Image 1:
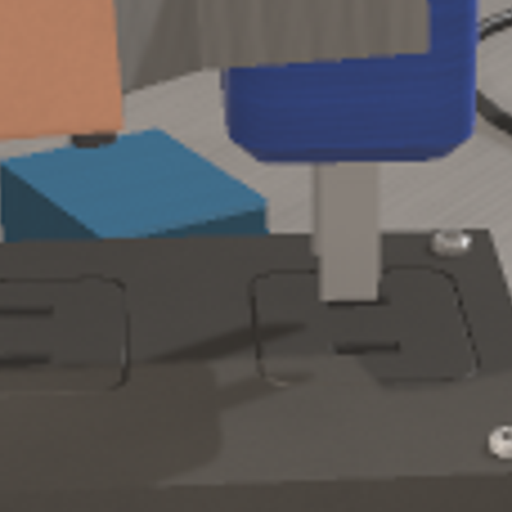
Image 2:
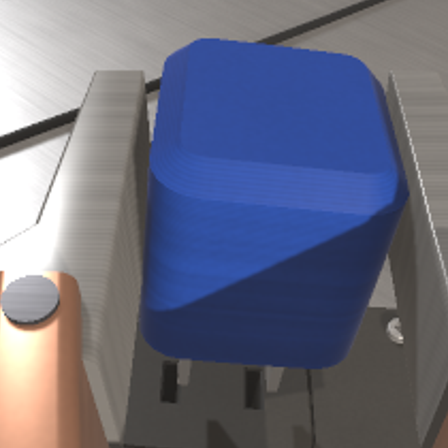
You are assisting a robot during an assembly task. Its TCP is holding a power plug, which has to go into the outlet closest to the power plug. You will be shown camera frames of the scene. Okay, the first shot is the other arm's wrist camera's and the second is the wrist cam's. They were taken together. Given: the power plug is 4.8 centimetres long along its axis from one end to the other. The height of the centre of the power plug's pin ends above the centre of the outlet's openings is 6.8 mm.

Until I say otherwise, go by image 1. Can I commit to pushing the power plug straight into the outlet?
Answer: No. Shift the power plug 1.9 mm right and 1.6 mm away from the camera. Then slide it straight in.
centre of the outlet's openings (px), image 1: (360, 323)
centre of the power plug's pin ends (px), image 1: (344, 276)
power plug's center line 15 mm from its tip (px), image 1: (345, 153)
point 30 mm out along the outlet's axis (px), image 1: (362, 79)
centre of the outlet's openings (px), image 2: (212, 385)
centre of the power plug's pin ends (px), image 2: (227, 371)
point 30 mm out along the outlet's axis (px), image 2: (238, 250)
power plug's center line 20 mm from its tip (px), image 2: (246, 280)
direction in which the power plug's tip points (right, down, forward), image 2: [-0.13, 0.76, 0.63]
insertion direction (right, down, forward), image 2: [-0.13, 0.76, 0.63]
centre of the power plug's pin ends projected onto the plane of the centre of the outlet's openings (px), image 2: (221, 397)
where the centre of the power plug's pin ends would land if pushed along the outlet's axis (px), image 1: (344, 329)
